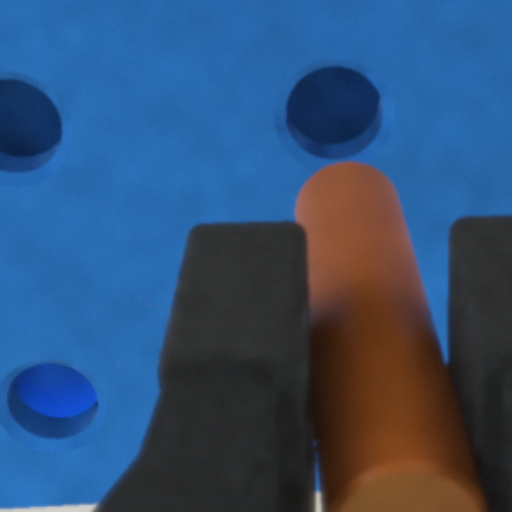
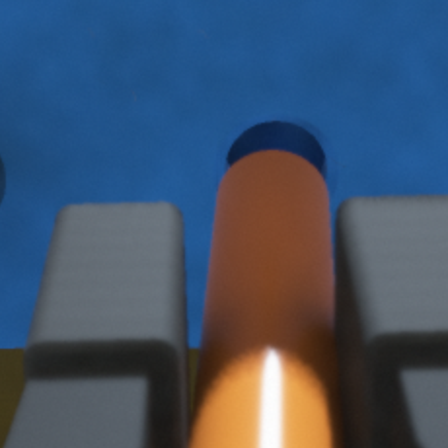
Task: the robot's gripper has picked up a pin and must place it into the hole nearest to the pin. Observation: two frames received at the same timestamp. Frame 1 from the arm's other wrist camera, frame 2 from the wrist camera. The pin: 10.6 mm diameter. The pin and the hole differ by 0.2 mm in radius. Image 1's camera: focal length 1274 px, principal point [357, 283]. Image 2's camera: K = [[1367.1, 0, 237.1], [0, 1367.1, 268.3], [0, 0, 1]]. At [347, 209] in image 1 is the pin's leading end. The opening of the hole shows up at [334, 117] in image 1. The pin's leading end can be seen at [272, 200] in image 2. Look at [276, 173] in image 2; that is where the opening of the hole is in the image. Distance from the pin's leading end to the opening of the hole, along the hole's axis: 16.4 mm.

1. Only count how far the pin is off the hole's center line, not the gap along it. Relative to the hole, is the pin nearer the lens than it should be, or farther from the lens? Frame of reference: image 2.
Nearer
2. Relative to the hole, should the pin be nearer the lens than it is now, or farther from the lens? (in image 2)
Farther
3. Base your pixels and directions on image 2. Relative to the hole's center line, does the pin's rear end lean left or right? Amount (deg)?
1° left
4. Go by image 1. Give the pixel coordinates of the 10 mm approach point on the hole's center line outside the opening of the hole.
[339, 149]
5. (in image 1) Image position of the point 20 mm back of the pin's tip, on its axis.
[363, 298]
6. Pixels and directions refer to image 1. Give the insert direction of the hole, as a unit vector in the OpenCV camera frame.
[-0.07, -0.45, 0.89]
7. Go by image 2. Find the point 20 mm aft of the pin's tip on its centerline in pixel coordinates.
[270, 301]
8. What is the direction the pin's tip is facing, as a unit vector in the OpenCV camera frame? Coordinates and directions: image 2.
[0.03, -0.46, 0.89]
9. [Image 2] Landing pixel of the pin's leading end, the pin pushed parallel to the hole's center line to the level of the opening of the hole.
[272, 137]
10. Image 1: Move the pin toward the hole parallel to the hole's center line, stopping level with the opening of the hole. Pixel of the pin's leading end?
[338, 151]
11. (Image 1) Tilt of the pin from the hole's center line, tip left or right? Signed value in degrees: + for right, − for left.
-1
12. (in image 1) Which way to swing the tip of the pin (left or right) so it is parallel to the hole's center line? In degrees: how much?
1° right
